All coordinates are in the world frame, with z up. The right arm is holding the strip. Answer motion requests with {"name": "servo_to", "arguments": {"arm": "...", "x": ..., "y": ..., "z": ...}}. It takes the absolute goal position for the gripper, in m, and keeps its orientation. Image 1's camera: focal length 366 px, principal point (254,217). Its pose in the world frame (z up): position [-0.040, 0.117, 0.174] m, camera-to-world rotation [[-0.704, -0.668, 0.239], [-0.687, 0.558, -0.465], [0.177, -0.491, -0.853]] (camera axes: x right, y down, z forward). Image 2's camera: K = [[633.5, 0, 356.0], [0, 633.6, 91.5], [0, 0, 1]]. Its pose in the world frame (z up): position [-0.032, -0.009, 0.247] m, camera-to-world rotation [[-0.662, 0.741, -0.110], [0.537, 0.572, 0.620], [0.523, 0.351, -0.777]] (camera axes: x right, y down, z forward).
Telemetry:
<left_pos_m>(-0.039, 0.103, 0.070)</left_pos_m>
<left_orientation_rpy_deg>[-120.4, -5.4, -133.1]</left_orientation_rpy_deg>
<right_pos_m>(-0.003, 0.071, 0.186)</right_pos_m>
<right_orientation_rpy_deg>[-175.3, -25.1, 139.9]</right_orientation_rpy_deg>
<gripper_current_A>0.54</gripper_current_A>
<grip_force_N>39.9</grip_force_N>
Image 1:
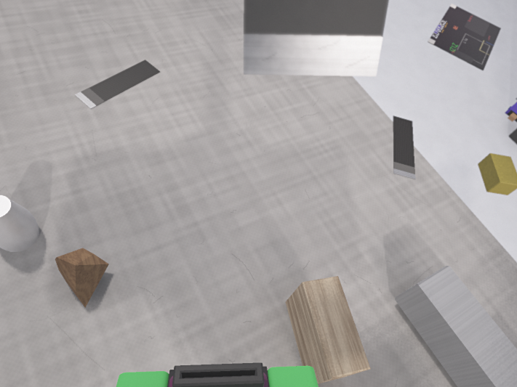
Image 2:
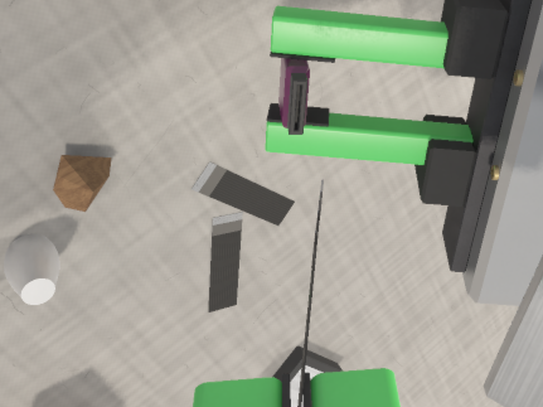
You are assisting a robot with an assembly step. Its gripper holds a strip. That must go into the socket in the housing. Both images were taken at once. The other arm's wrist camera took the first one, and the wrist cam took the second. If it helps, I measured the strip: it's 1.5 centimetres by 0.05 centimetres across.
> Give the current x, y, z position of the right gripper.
(-0.003, 0.071, 0.186)
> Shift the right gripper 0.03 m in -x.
{"name": "servo_to", "arguments": {"arm": "right", "x": -0.033, "y": 0.071, "z": 0.186}}
